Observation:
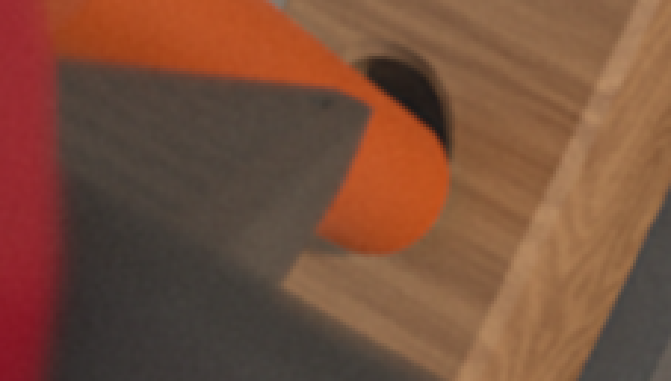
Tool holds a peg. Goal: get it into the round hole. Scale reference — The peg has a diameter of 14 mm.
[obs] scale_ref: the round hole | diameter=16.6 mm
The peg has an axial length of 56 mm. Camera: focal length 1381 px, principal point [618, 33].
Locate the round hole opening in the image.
[365, 135]

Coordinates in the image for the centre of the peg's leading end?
[381, 184]

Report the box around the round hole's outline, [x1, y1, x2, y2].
[294, 54, 439, 218]

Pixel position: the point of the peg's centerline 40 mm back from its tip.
[159, 40]

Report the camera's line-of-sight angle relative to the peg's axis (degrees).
28 degrees

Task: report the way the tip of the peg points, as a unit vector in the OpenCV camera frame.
[0.24, 0.36, 0.90]

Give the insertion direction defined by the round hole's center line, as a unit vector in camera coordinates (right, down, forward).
[0.33, 0.15, 0.93]

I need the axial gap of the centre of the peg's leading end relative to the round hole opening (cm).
0.28 cm

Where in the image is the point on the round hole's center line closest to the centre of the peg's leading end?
[351, 132]

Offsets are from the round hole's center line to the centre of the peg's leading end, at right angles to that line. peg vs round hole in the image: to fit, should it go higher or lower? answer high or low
high

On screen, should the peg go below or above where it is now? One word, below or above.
above

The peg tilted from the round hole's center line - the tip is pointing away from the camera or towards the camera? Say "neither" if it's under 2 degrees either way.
Away

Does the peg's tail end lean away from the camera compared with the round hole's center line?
No

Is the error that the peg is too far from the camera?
No

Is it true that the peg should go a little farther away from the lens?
Yes

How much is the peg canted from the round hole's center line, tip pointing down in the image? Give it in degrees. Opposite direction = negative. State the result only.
+12

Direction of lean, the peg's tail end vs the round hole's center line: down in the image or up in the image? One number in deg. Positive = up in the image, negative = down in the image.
+12
